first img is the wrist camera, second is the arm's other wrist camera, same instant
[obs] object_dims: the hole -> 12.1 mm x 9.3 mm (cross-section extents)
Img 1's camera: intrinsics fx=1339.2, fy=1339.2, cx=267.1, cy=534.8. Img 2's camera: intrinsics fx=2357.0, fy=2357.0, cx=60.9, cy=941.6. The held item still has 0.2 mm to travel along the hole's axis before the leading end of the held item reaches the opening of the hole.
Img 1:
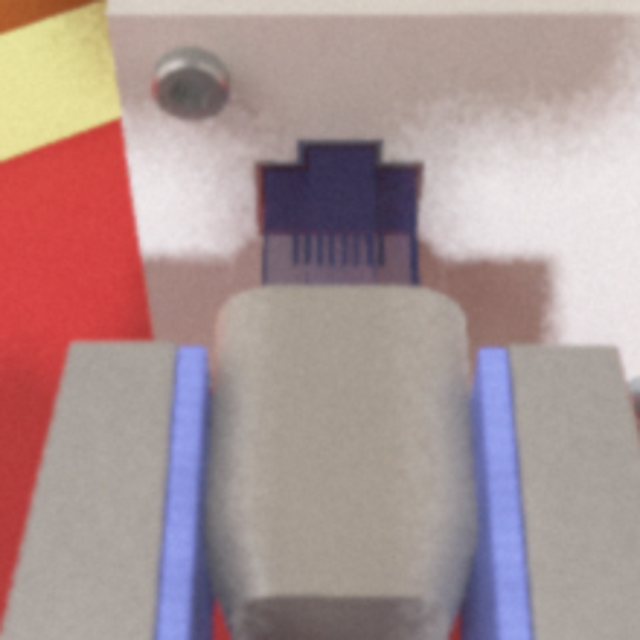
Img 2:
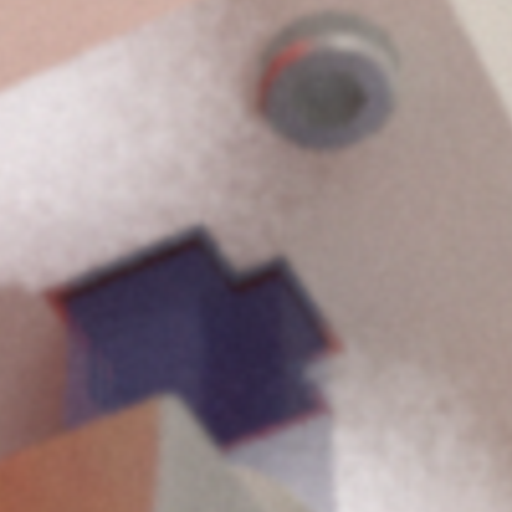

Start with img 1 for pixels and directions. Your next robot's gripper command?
It's lined up and straight, so guide it straight in.
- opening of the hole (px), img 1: x=338, y=199
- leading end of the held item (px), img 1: x=339, y=199
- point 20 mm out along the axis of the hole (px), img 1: x=338, y=401
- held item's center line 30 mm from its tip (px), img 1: x=339, y=518
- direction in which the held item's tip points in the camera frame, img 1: [0.03, -0.86, 0.52]
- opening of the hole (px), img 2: x=190, y=352
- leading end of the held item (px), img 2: x=195, y=355
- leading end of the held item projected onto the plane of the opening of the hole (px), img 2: x=195, y=352
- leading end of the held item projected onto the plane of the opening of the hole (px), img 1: x=339, y=197
